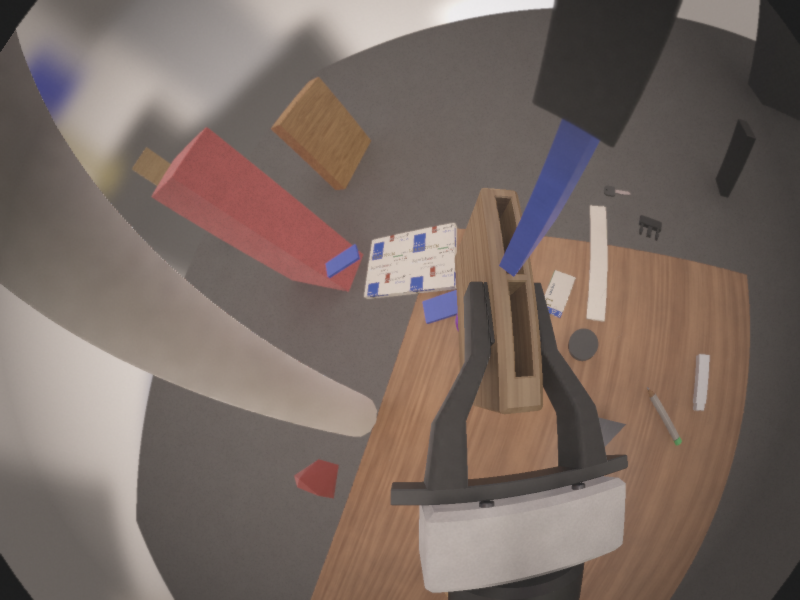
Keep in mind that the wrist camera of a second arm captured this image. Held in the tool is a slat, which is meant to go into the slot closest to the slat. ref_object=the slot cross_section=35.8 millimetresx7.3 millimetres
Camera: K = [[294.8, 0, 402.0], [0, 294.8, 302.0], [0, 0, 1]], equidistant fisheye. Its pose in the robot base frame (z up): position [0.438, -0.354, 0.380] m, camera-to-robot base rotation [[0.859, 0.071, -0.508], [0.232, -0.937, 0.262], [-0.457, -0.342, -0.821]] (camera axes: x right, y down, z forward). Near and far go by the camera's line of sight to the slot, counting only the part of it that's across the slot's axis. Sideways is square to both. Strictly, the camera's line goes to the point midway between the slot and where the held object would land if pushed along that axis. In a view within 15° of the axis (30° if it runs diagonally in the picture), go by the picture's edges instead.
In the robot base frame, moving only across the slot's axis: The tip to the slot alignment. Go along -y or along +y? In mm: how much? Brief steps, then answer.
Move right ≈ -8.0 mm, along [0.79, -0.46, -0.42]
Move farther from the camera ≈ 5.1 mm, along [0.40, 0.89, -0.21]
y: -8.0 × -0.46 + 5.1 × 0.89 = 8.2 mm
=> +y, 8.2 mm
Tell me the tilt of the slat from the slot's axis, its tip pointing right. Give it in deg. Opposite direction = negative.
6
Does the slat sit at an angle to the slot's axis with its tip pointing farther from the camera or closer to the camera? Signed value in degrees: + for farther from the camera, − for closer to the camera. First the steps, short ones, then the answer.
Tip at (530, 240)
30 mm back along its center line: (560, 184)
If it were straight, that would be at (568, 193)
The difference has a component of 2.7 px farther from the camera
At about 2.17 px/mm, that's 2.7 / 2.17 = 1.2 mm
Its back end leans asin(1.2 / 30) = 2° that way, so its tip points closer to the camera
=> -2
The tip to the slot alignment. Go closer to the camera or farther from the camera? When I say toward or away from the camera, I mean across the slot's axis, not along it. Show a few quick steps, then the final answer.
Tip at (530, 240), slot at (510, 232)
Gap along the axis ≈ 11.1 mm
Pushed straight in, it lands at (519, 252)
Its miss has a component of 10.1 px closer to the camera
Scale that way ≈ 1.99 px/mm
Offset = 10.1 / 1.99 = 5.1 mm
=> farther
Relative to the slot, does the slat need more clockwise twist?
No.
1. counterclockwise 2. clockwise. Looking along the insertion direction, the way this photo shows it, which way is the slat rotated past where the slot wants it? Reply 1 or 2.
2
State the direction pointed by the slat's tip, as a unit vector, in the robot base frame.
[-0.40, -0.09, -0.91]
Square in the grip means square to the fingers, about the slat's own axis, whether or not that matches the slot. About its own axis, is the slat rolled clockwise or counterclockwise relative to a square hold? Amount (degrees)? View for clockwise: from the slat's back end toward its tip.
clockwise, 2°
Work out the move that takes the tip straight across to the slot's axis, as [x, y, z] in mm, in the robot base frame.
[-4.3, 8.2, 2.3]
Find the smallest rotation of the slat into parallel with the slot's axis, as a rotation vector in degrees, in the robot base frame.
[4, 4, -2]
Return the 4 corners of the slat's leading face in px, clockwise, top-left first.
(543, 209), (556, 218), (513, 277), (498, 265)
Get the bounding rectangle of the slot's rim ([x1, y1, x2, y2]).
[495, 196, 524, 273]
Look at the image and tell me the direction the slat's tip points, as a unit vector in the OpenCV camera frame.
[0.06, 0.37, 0.93]
